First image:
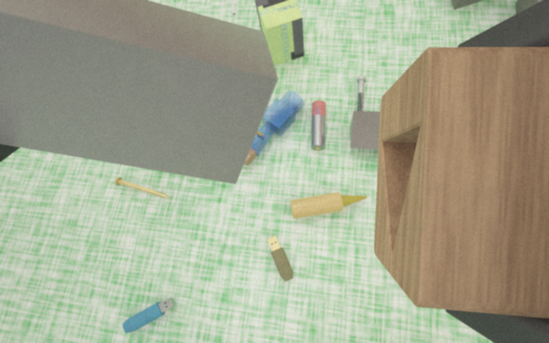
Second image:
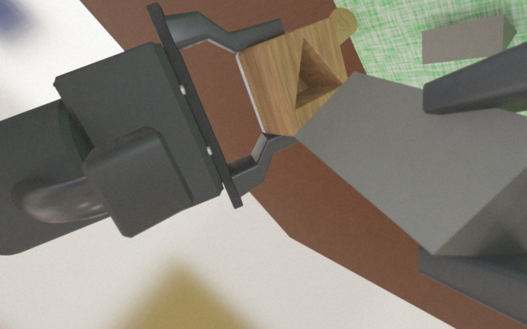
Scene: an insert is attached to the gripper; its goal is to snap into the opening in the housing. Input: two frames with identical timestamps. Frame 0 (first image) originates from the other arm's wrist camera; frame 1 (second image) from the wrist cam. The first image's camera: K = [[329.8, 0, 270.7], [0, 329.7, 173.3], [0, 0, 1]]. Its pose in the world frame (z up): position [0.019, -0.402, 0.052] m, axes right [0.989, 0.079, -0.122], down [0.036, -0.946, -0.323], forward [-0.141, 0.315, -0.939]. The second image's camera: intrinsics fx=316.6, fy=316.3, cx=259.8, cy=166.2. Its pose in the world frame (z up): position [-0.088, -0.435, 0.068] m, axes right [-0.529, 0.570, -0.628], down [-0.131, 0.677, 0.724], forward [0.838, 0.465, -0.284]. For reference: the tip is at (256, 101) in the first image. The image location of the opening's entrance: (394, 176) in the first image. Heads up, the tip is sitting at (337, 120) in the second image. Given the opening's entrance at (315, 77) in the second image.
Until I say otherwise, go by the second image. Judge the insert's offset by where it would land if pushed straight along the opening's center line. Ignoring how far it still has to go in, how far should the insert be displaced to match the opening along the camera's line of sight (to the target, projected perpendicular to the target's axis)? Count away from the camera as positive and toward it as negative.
+15.8 mm
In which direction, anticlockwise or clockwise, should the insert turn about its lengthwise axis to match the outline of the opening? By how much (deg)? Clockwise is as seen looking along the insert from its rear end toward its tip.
Anticlockwise, 31°
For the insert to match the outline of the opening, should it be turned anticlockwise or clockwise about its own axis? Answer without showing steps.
Anticlockwise
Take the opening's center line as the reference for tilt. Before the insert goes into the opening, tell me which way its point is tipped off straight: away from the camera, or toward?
Away
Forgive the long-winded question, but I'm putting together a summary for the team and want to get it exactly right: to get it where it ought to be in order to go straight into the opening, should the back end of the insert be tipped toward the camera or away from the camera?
Away
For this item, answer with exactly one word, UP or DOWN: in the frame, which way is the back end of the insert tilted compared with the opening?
DOWN
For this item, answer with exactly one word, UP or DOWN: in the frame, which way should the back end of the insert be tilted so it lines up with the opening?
UP
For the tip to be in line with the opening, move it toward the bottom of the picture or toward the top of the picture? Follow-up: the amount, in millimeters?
Up, 19.5 mm
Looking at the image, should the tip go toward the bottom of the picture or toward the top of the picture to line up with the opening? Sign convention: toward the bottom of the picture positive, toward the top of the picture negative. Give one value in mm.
-19.5
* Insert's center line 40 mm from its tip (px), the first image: (25, 49)
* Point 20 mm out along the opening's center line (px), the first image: (312, 172)
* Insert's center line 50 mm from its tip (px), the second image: (427, 169)
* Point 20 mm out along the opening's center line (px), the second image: (344, 73)
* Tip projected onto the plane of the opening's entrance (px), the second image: (291, 118)
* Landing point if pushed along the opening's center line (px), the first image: (427, 104)
